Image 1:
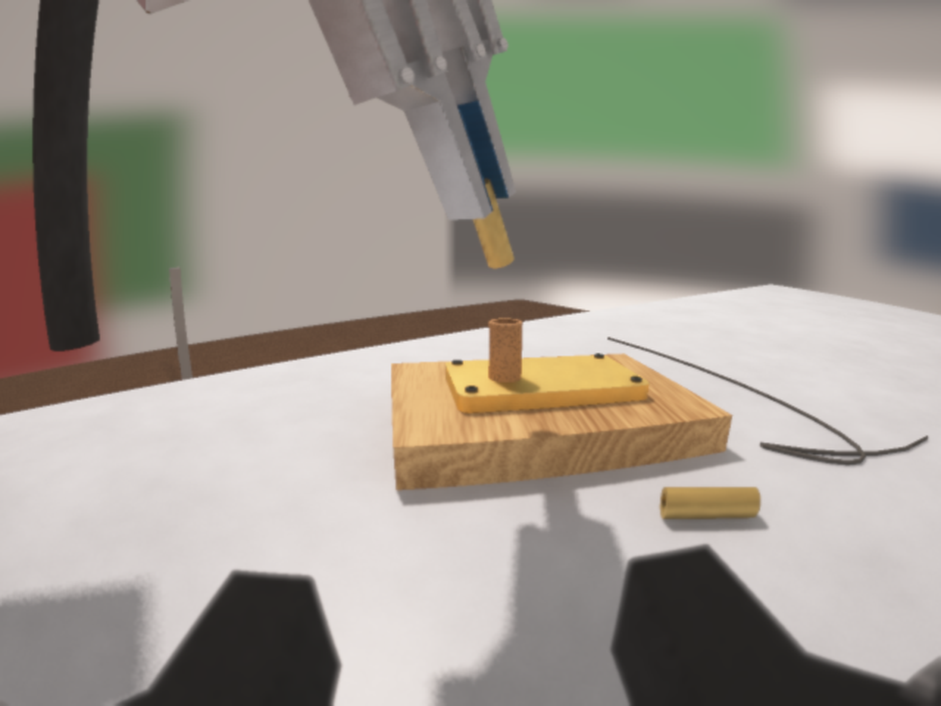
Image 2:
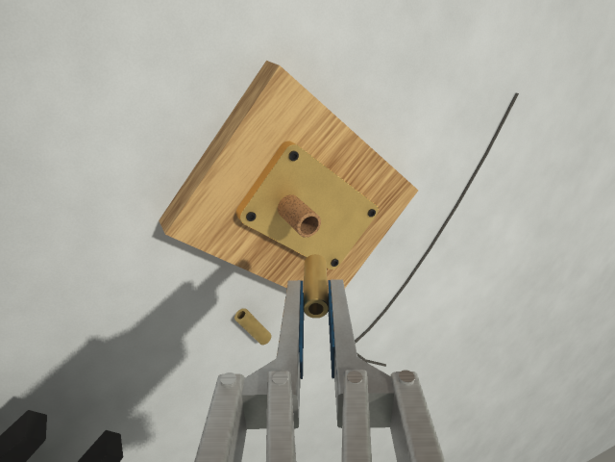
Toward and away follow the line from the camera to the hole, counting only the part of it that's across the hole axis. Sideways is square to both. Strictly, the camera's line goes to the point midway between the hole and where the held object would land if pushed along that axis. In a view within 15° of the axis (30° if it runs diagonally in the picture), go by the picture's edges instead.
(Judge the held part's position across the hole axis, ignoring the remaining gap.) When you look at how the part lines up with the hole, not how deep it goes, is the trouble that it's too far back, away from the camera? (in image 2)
No
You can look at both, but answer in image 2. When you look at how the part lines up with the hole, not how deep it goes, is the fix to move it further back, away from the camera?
Yes
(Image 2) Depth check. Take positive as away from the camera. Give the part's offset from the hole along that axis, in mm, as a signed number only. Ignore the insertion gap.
-3
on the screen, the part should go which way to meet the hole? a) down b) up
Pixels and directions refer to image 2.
b
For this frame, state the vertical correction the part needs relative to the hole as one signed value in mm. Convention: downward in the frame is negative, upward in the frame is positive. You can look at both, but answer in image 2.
+11 mm
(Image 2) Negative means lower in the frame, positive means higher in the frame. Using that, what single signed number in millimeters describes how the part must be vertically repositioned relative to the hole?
+11 mm
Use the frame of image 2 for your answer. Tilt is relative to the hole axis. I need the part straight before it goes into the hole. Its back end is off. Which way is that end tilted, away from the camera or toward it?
Toward the camera.
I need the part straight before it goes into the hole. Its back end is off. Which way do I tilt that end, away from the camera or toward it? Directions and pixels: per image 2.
Away from the camera.
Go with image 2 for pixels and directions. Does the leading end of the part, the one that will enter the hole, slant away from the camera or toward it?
away
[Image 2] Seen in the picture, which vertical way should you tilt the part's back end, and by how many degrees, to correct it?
Up, 21.8°
